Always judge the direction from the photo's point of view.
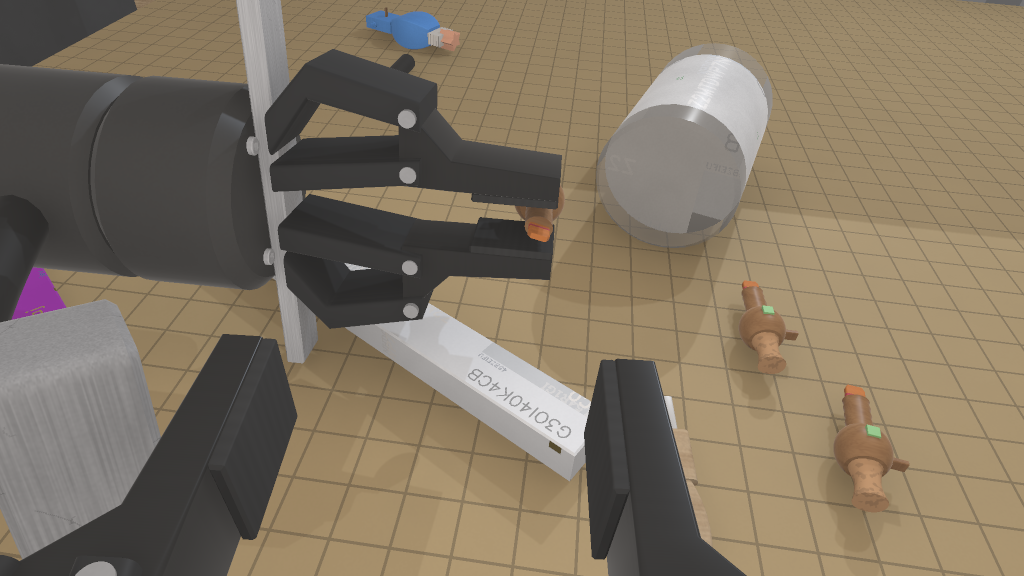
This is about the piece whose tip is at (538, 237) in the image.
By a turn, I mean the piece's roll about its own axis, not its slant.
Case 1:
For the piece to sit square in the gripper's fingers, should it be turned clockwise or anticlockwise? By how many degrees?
Anticlockwise, 14°
